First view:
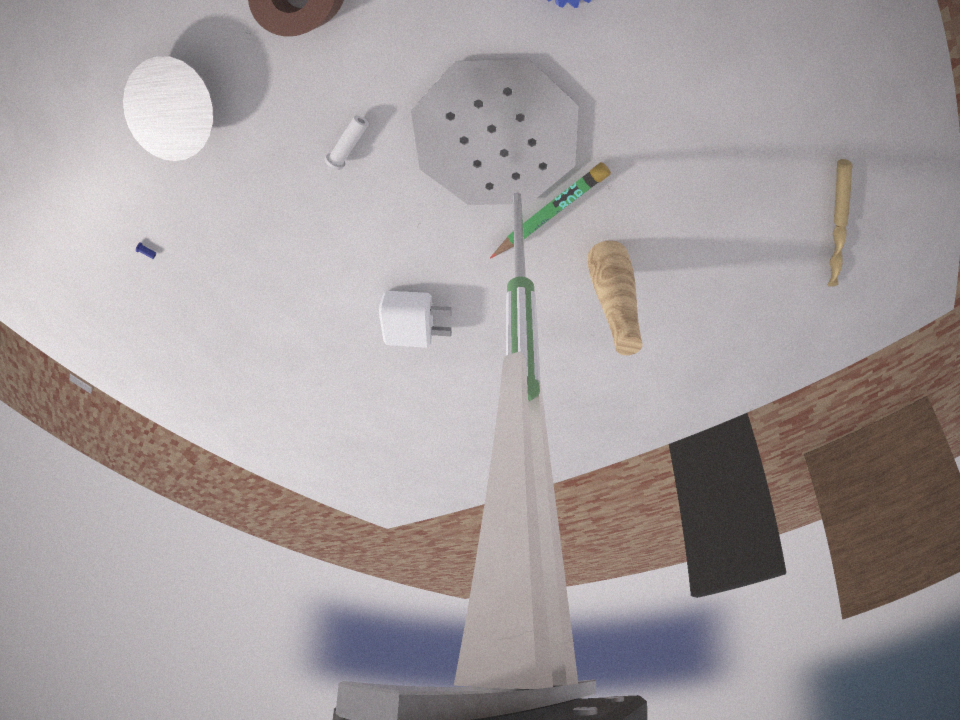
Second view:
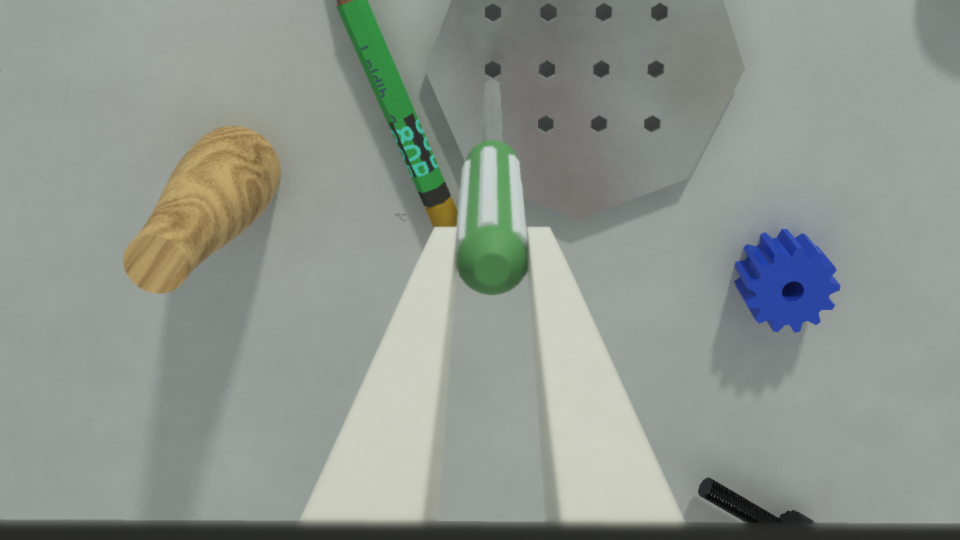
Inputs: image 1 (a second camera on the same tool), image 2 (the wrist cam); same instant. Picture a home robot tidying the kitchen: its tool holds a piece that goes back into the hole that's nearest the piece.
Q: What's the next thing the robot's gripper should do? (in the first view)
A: It's lined up and straight, so slide it straight in.
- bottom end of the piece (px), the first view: (517, 195)
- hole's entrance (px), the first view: (516, 176)
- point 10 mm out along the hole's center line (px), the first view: (516, 184)
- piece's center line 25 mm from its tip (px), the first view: (518, 219)
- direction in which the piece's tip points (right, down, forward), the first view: [0.04, -0.77, 0.64]
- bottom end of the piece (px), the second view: (492, 86)
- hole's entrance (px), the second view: (492, 69)
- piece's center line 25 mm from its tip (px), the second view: (492, 107)
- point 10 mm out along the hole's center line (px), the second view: (492, 76)
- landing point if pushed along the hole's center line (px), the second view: (492, 70)
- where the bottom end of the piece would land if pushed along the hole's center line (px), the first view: (516, 176)

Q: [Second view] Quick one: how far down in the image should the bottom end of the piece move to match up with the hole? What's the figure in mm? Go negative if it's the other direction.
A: 0
